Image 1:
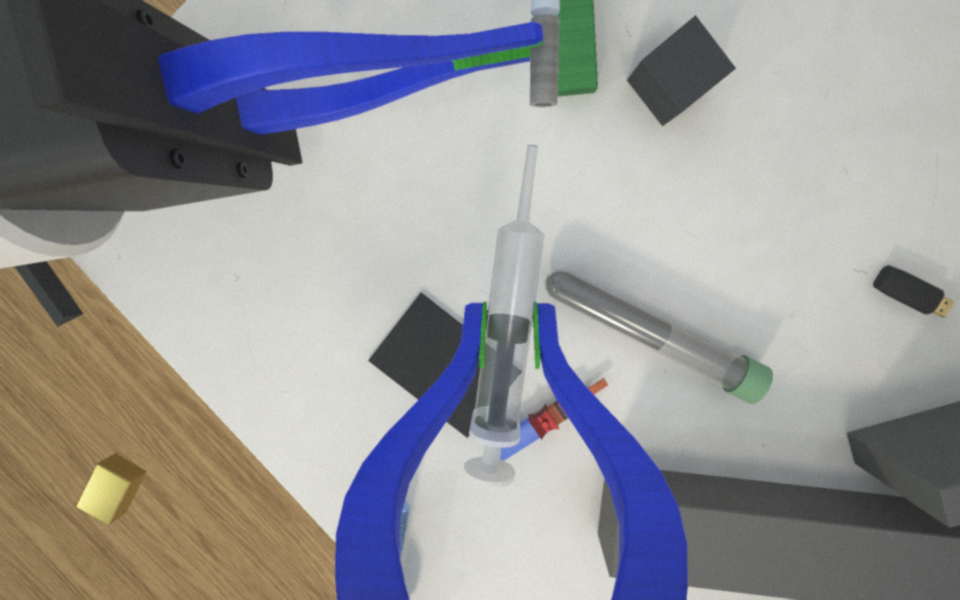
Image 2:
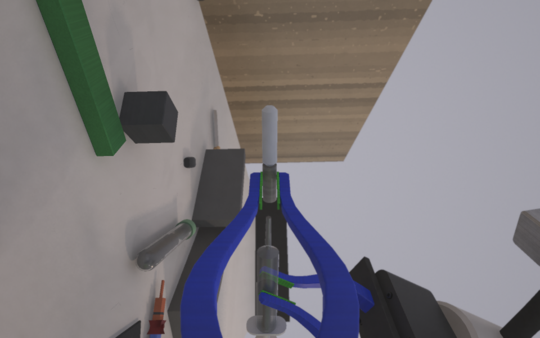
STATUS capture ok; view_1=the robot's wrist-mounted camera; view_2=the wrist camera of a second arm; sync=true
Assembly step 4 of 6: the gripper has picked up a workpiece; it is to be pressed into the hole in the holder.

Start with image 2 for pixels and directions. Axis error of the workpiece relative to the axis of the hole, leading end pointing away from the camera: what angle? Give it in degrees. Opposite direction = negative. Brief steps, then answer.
Leading end at (268, 217)
50 mm back along its center line: (267, 287)
If it were straight, that would be at (268, 279)
The difference has a component of 7.8 px nearer to the camera
At about 1.27 px/mm, that's 7.8 / 1.27 = 6.1 mm
Its rear end leans asin(6.1 / 50) = 7° that way, so its leading end points further from the camera
Final answer: 7
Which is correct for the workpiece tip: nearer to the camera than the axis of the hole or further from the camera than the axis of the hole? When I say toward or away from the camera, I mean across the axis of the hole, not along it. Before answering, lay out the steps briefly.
Image 2: leading end at (268, 217), hole at (269, 198)
Image 1: leading end at (532, 145), hole at (543, 104)
Let g be the gap along the axis, d the offset away from image 2's camera, and s the offset to the right in image 2
s ≈ -0.5 mm
In image 2 it looks 10.4 mm out along the axis: 0.83 g - 0.56 d = 10.4
In image 1 it looks -2.7 mm across the axis (right is positive): 1.0 d + 0.06 s = -2.7
Solving: g = 10.7 mm, d = -2.7 mm
Final answer: Nearer
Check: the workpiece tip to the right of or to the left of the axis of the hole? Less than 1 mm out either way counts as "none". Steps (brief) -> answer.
Leading end at (268, 217), hole at (269, 198)
Gap along the axis ≈ 10.7 mm
Pushed straight in, it lands at (268, 201)
Its miss has a component of 1.0 px to the left
Scale that way ≈ 1.81 px/mm
Offset = 1.0 / 1.81 = 0.6 mm
Final answer: none
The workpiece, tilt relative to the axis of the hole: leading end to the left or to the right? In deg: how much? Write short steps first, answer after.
Leading end at (268, 217)
50 mm back along its center line: (267, 287)
If it were straight, that would be at (268, 279)
The difference has a component of 1.5 px to the left
At about 1.58 px/mm, that's 1.5 / 1.58 = 0.9 mm
Its rear end leans asin(0.9 / 50) = 1° that way, so its leading end points to the right
Final answer: Right, 1 deg
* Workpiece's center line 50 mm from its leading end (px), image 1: (509, 322)
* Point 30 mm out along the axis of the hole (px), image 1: (541, 216)
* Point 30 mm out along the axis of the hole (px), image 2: (269, 240)
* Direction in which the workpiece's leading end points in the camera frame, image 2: [0.02, -0.93, -0.37]
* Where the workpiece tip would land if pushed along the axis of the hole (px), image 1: (533, 105)
